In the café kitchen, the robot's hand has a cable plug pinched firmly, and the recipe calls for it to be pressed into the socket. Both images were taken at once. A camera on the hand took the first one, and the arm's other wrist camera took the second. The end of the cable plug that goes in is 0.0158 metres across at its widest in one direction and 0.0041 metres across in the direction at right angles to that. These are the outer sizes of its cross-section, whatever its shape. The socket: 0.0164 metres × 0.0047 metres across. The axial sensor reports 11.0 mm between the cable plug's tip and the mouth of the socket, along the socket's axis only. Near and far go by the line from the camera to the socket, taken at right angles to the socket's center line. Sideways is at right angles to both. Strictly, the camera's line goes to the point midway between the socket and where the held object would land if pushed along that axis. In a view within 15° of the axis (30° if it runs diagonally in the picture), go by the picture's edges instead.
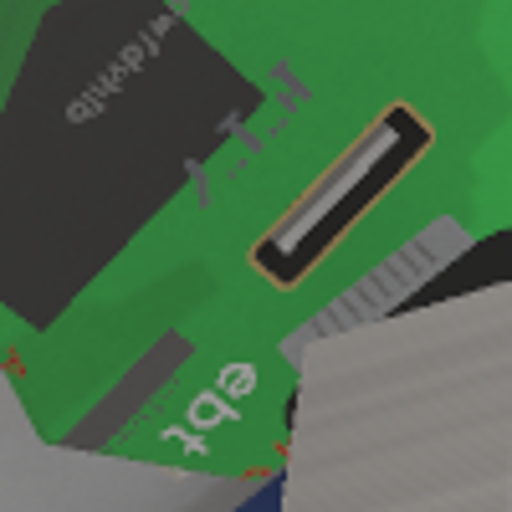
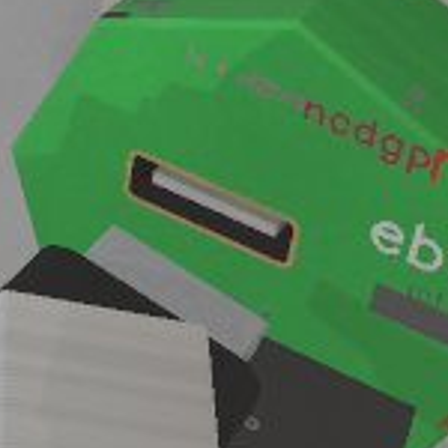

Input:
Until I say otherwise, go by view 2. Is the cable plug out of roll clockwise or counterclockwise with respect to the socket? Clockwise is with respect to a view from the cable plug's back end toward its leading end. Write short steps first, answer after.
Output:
Across its leading end, its midline runs from (107, 238) to (262, 337)
Matched to the socket, that would run from (104, 249) to (266, 326)
So it's rolled about 10° clockwise
Answer: clockwise
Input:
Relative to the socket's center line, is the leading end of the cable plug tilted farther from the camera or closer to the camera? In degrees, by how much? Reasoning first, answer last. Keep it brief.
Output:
Leading end at (184, 287)
10 mm back along its center line: (126, 352)
If it were straight, that would be at (126, 352)
The difference has a component of 0.1 px farther from the camera
At about 8.3 px/mm, that's 0.1 / 8.3 = 0.0 mm
Its back end leans asin(0.0 / 10) = 0° that way
Answer: 0°
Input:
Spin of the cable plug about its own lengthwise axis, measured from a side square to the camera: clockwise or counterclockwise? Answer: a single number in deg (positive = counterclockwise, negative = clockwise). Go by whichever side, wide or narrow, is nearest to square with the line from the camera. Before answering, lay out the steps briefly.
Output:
Across its leading end, its midline runs from (107, 238) to (262, 337)
Square to the camera, that would run from (114, 225) to (254, 349)
So it's rolled about 13° counterclockwise
Answer: 13
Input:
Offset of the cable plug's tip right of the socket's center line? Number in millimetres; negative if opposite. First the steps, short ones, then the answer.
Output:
Leading end at (184, 287), socket at (209, 208)
Gap along the axis ≈ 11.0 mm
Pushed straight in, it lands at (241, 222)
Its miss has a component of 32.7 px right
Scale that way ≈ 11.16 px/mm
Offset = 32.7 / 11.16 = 2.9 mm
Answer: 2.9
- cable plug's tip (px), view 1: (373, 294)
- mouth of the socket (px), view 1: (342, 196)
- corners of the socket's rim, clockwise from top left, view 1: (398, 103), (432, 136), (287, 287), (250, 256)
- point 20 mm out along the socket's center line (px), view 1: (458, 322)
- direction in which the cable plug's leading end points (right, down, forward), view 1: [-0.48, -0.39, 0.79]
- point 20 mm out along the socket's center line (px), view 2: (98, 329)
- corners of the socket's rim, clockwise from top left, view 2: (134, 153), (295, 224), (286, 264), (128, 193)
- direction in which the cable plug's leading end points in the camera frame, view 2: [0.51, -0.45, 0.73]
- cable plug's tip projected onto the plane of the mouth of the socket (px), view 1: (313, 226)
